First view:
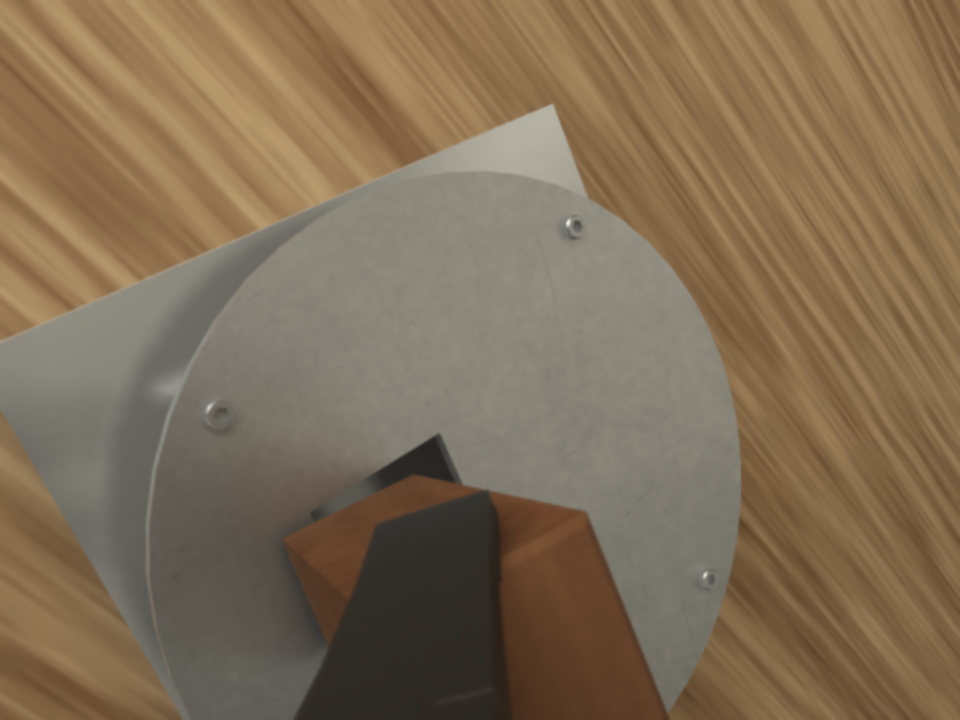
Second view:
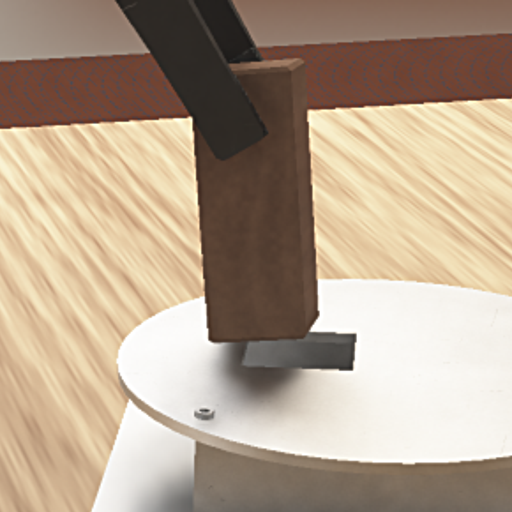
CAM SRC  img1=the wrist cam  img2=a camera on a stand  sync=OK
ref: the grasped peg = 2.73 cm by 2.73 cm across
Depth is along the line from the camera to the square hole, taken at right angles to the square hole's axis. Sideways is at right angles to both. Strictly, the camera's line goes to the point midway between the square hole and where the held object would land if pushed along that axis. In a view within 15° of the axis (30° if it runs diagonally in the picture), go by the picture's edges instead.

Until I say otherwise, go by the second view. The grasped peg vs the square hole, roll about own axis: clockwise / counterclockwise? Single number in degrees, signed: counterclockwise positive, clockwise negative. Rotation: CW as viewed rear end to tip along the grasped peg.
-4.7
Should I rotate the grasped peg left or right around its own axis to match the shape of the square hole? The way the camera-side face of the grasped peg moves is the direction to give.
right
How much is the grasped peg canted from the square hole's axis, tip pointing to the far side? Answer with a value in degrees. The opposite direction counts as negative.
-8.7
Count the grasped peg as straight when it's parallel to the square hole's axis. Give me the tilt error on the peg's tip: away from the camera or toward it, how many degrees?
Toward the camera, 8.7°
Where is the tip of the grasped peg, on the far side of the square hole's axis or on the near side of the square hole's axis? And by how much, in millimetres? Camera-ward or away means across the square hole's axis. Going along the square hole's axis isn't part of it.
0.5 mm to the far side
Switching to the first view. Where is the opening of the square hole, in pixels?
[408, 537]
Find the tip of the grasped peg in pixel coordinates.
[376, 570]
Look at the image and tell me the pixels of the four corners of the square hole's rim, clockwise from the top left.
[309, 512], [439, 432], [496, 558], [376, 645]
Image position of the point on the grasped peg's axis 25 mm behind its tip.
[413, 595]
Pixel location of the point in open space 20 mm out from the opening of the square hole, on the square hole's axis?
[457, 558]
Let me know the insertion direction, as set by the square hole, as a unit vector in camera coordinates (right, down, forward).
[-0.51, -0.02, 0.86]
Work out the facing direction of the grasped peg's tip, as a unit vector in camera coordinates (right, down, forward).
[-0.36, 0.06, 0.93]
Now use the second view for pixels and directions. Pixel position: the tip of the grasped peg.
[264, 332]
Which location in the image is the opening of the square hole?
[300, 349]
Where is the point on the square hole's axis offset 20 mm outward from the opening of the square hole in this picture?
[303, 280]
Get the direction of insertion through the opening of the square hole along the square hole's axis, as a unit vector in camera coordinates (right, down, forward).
[0.01, 0.89, 0.46]
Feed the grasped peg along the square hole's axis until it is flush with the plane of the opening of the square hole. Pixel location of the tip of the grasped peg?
[264, 347]
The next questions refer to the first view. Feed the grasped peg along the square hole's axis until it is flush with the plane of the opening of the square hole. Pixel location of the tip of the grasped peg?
[366, 564]
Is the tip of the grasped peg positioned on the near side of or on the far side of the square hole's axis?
near side
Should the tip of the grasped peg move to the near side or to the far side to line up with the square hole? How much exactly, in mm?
5.6 mm to the far side
